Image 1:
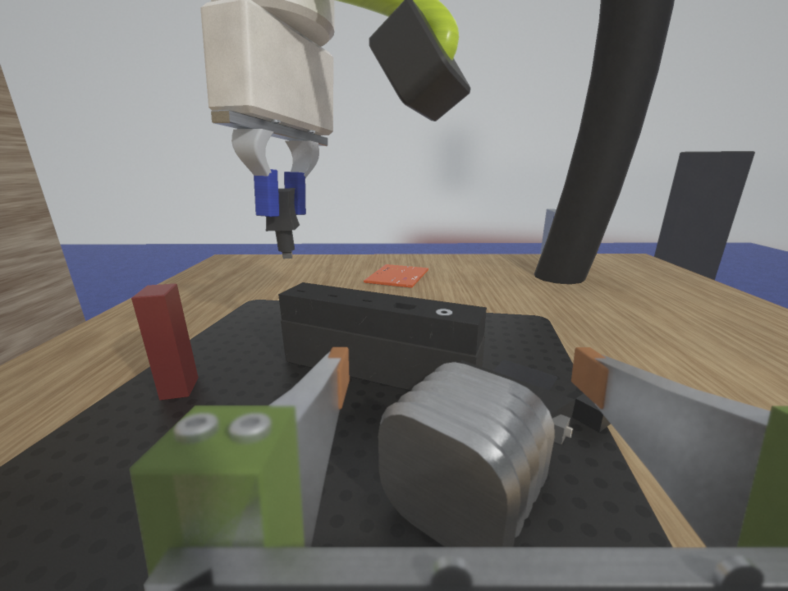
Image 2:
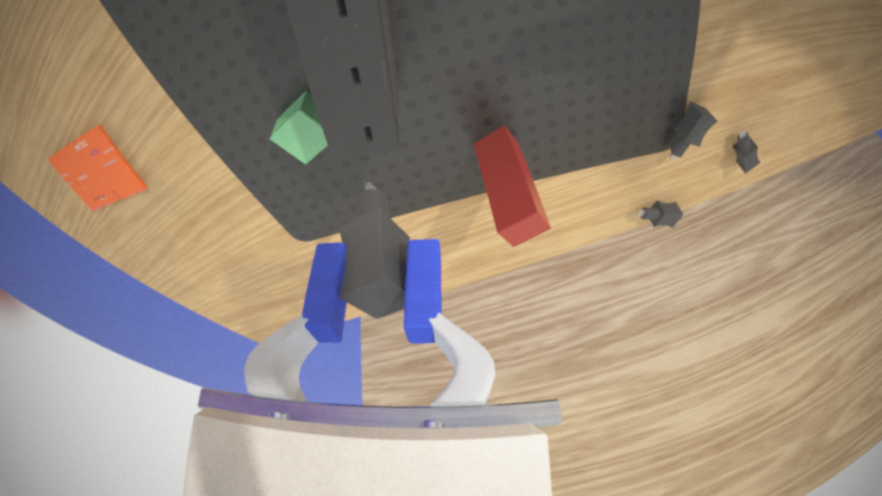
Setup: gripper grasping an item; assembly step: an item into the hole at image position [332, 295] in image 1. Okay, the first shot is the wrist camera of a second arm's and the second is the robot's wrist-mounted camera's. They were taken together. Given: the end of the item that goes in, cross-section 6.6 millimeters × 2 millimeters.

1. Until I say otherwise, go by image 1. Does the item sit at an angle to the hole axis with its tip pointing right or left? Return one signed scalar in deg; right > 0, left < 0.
2.1

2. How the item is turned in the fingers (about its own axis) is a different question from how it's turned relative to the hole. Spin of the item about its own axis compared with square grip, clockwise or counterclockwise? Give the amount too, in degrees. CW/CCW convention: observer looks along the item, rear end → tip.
counterclockwise, 23.3°

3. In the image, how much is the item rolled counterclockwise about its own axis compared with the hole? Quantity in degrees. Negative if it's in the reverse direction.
23.3

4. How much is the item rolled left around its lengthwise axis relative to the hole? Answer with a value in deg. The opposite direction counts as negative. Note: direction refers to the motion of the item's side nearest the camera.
-23.3

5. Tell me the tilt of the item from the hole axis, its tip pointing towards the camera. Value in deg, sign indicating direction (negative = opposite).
-2.8

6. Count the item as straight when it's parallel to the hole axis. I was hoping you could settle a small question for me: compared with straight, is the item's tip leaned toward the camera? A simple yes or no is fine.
No

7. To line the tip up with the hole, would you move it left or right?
right

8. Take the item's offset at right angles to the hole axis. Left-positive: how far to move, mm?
-27.4 mm

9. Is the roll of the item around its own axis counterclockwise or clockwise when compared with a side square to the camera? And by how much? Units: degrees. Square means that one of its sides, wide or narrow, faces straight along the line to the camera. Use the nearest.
Can't tell exactly from this view: probably between 31.0° clockwise and 16.0° counterclockwise. I'd look again from closer, or from another side.

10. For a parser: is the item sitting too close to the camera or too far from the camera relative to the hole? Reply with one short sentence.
It is too far from the camera.

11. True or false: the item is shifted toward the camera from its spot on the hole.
False
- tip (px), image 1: (287, 258)
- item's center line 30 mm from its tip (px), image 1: (281, 214)
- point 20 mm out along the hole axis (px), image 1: (330, 267)
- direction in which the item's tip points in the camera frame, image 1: [0.03, 0.91, 0.41]
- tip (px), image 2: (372, 188)
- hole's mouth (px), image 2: (355, 76)
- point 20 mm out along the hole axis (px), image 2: (350, 105)
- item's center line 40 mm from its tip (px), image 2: (379, 284)
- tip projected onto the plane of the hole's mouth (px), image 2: (373, 147)
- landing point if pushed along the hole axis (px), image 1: (291, 290)

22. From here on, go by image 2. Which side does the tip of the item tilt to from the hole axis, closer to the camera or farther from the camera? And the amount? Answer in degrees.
farther, 0.8°
